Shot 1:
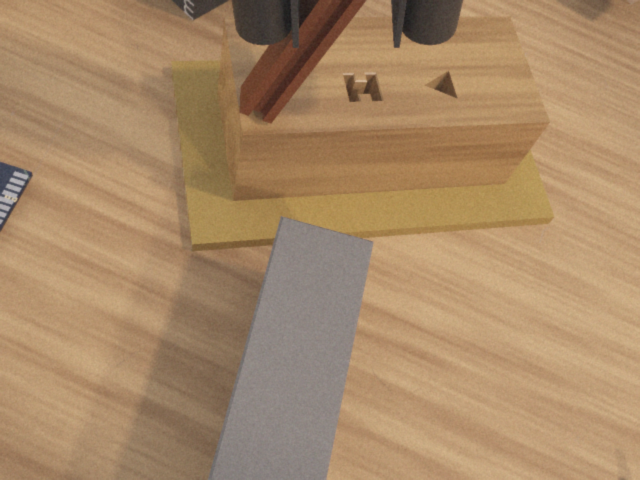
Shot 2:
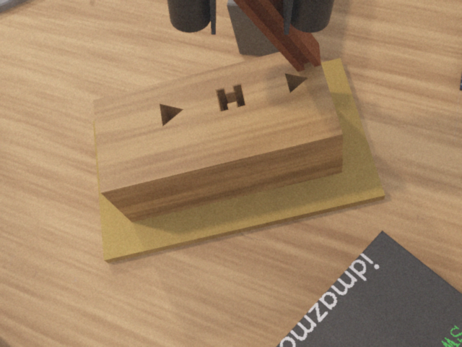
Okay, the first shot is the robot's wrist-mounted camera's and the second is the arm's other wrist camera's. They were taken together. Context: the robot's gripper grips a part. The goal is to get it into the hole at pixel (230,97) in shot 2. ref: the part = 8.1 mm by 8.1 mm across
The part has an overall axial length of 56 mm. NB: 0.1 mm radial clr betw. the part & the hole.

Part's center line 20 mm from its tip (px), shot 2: (283, 28)
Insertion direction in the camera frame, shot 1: [-0.18, 0.47, 0.87]
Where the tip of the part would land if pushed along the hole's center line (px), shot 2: (309, 61)
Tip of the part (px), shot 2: (309, 58)
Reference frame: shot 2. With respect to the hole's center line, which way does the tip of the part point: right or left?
Right
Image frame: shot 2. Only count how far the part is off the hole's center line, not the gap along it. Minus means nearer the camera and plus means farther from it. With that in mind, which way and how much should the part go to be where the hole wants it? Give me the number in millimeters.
-7.2 mm
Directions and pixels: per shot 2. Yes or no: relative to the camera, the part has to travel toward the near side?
Yes
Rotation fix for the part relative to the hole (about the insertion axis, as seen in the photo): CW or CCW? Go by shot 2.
CCW
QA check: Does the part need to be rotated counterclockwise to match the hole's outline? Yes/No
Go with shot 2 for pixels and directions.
Yes
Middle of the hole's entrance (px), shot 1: (362, 87)
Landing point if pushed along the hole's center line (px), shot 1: (254, 110)
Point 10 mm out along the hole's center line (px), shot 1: (372, 59)
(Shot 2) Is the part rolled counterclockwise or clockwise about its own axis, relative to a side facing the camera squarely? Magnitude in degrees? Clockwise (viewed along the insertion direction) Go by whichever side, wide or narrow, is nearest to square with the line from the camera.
29° clockwise
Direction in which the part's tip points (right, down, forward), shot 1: [-0.50, 0.47, 0.73]
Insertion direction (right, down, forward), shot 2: [0.18, 0.40, 0.90]
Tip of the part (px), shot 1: (254, 106)
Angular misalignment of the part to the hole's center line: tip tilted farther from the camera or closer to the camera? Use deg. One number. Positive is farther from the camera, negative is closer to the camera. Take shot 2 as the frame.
1
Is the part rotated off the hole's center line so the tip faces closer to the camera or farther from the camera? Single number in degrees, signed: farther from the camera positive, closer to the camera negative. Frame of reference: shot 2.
1
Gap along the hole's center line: 1.6 mm
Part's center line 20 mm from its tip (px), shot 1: (295, 50)
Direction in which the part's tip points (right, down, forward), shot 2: [0.50, 0.29, 0.82]
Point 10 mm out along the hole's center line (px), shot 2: (225, 80)
